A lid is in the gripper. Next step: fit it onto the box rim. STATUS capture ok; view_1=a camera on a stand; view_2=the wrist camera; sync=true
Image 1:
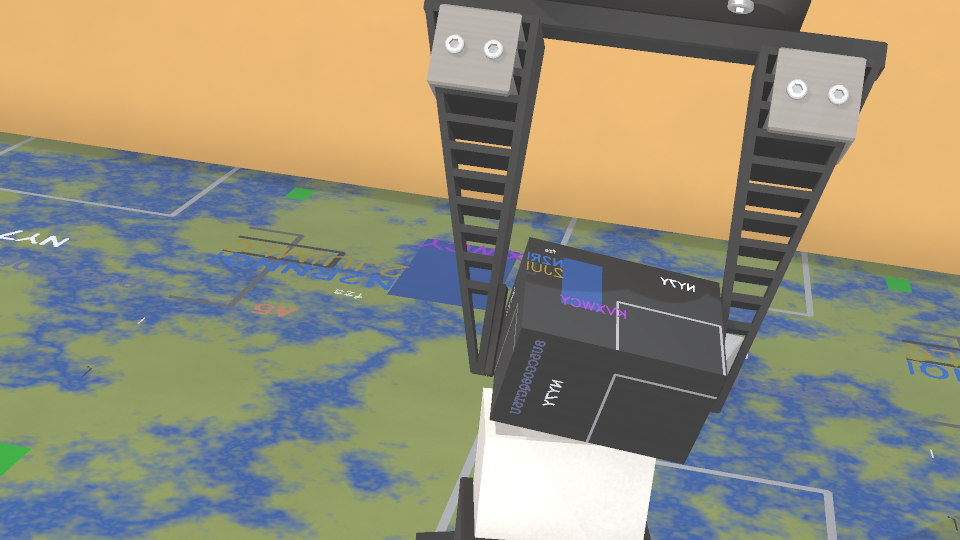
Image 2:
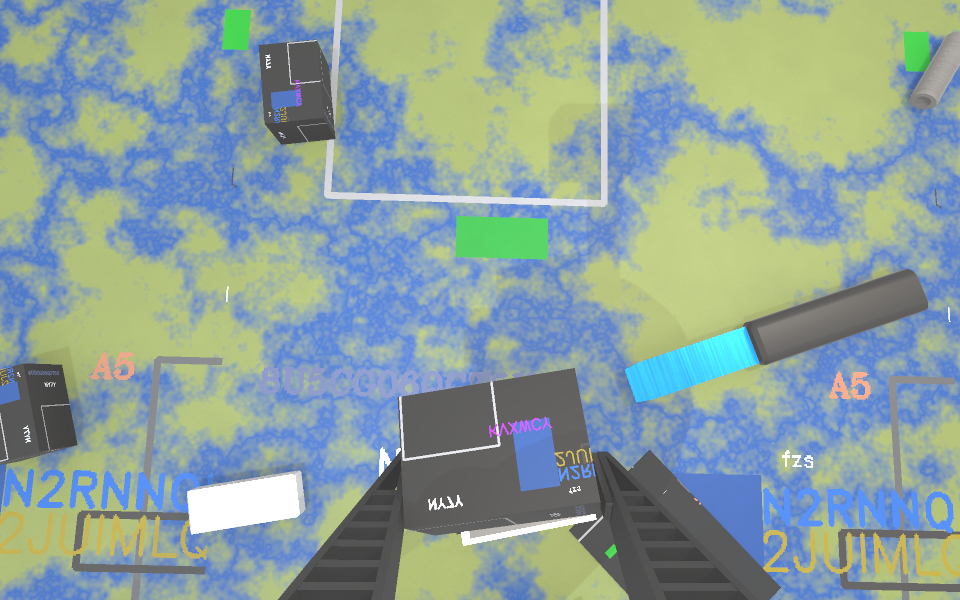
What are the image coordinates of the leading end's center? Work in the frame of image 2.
[508, 465]
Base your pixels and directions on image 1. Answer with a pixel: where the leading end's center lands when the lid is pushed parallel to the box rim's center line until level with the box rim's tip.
[582, 434]
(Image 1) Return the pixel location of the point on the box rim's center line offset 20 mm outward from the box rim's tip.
[578, 330]
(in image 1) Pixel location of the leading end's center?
[588, 394]
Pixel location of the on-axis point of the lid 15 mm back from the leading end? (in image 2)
[499, 454]
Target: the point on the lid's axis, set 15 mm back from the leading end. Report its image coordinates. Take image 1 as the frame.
[609, 341]
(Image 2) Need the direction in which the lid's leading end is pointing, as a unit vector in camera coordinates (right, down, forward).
[0.18, 0.41, 0.89]
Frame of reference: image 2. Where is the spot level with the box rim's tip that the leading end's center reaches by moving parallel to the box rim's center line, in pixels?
[506, 460]
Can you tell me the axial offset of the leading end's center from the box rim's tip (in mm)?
9.1
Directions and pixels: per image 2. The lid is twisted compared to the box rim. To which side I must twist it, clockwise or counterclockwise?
Counterclockwise
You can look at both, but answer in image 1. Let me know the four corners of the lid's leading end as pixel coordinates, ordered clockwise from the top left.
[498, 328], [678, 370], [683, 465], [489, 421]
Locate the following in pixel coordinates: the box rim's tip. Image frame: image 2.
[521, 487]
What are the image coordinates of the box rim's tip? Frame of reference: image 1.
[567, 417]
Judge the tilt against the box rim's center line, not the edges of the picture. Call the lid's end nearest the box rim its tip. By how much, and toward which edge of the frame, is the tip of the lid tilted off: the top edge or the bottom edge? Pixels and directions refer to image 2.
17° toward the bottom edge
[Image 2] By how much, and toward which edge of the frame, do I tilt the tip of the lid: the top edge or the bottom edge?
17° toward the top edge
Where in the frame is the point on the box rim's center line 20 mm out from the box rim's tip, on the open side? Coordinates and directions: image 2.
[529, 503]
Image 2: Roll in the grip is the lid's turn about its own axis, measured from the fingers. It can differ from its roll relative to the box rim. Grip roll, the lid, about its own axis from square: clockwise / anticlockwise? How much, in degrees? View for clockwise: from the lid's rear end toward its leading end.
7° anticlockwise
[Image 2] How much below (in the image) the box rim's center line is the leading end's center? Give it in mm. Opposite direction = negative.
-6.8
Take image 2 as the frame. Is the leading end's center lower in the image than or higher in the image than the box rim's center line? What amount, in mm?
6.8 mm higher
